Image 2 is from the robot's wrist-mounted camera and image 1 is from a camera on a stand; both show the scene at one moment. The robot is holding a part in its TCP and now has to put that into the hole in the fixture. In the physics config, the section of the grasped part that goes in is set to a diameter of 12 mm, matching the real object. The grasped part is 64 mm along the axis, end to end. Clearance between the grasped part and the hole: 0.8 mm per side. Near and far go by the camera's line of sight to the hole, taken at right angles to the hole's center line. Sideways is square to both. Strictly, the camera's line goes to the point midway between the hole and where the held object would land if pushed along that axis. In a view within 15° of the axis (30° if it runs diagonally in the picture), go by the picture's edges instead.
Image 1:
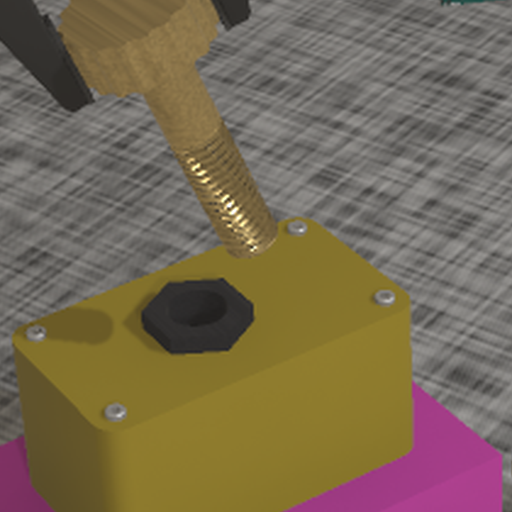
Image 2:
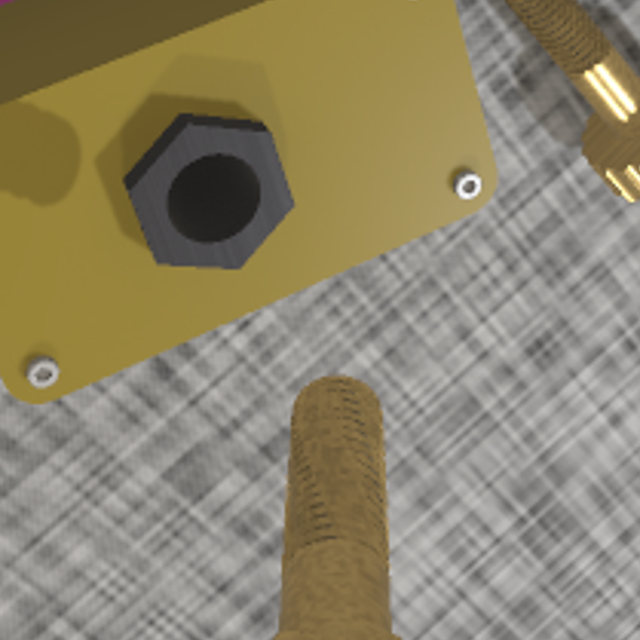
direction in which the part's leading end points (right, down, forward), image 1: [0.39, 0.72, 0.58]
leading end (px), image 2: x=337, y=412

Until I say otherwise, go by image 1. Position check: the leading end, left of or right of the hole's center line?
right

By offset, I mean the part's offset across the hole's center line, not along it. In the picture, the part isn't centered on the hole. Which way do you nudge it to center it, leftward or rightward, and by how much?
Leftward, 12.7 mm
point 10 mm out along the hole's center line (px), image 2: x=233, y=229
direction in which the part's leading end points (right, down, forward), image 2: [-0.01, -0.34, 0.94]

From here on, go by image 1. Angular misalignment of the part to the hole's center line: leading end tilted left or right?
right
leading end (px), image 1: x=252, y=239

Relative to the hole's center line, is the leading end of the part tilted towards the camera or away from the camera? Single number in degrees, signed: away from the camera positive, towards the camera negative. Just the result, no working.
5.9
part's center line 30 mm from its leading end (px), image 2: x=335, y=576
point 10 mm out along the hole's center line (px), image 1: x=194, y=269
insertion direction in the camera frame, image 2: [-0.35, -0.31, 0.88]
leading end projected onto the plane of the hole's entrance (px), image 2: x=273, y=309
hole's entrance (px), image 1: x=197, y=307
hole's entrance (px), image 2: x=214, y=198

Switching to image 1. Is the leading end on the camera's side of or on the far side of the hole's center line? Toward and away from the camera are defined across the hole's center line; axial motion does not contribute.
camera's side

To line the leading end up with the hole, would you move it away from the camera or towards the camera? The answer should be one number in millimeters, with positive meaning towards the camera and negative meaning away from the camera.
-16.5
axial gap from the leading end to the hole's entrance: 27.6 mm
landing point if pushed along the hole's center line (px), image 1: x=259, y=348
